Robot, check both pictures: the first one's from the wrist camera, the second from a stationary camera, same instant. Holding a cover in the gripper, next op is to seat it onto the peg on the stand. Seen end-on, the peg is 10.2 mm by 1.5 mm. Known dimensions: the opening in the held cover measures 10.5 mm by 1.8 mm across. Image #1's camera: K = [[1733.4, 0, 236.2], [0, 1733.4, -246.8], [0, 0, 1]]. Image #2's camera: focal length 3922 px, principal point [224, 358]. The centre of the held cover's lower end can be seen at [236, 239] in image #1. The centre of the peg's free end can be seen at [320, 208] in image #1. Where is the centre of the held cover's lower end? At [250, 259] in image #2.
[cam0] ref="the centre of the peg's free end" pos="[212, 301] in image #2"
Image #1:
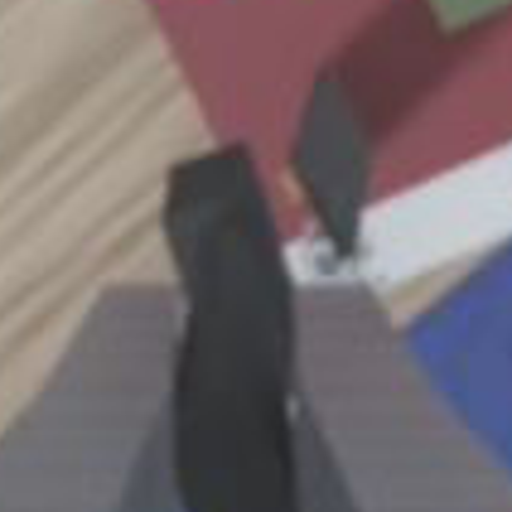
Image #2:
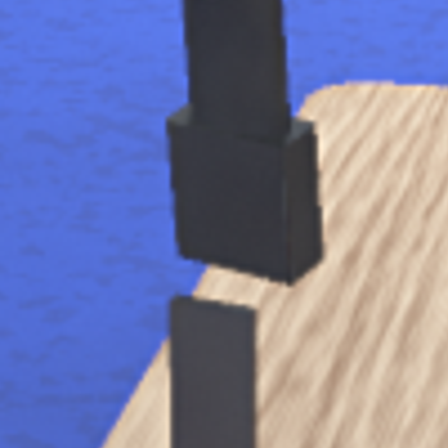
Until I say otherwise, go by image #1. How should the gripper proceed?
Swing the cover's tail end 6.0° to the left and 6.3° further from the camera, pivoting on its leading end. Turn it 8.0° anticlockwise, as seen from its tail end. Shift the cover 6.0 mm to the right and 3.9 mm nearer to the camera. Then slide it straight on.
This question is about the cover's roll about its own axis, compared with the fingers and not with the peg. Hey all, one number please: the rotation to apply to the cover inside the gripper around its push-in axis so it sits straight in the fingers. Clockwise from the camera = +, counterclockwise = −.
18.7°
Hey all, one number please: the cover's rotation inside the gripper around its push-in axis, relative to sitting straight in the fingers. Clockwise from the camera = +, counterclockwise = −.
-18.7°
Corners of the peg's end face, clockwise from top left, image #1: [285, 158], [301, 151], [355, 258], [339, 265]
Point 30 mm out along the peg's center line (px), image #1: [283, 354]
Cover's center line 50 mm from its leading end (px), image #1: [236, 491]
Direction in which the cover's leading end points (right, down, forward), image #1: [0.00, 0.00, 1.00]
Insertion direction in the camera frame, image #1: [0.13, -0.07, 0.99]
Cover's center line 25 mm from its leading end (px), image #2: [235, 57]
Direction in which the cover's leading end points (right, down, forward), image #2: [0.07, 0.87, 0.49]
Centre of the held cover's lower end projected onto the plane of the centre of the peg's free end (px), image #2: [250, 282]
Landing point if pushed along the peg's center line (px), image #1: [240, 227]
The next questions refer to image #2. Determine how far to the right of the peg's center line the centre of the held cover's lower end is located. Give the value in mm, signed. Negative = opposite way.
4.3
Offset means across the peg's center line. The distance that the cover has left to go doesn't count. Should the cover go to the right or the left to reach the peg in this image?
The left
